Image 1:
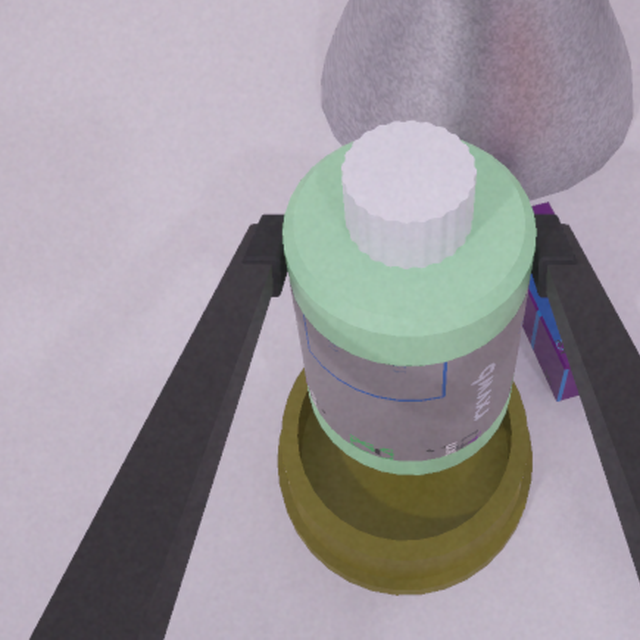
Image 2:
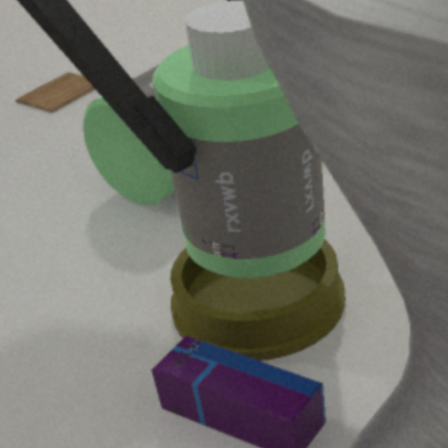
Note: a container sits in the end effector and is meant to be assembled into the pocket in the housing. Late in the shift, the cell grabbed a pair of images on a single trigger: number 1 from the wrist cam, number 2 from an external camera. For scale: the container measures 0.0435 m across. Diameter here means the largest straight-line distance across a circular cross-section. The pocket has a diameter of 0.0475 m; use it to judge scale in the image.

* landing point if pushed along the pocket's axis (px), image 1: (409,404)

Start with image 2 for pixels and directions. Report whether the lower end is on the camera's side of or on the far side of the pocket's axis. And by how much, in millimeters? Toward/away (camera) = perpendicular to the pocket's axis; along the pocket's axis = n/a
4.6 mm to the camera's side

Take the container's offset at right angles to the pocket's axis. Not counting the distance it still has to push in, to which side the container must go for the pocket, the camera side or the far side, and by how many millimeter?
To the far side, 4.6 mm.

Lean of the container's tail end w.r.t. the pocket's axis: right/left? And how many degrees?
0°
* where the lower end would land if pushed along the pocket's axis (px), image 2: (260,274)
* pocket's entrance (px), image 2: (254,267)
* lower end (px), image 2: (256,240)
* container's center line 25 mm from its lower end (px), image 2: (247,167)
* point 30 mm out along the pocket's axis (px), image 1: (403,356)
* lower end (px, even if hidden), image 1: (409,375)
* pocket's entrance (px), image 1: (404,425)
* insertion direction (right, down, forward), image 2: [0.05, 0.72, 0.69]
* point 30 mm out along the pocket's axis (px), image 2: (243,185)
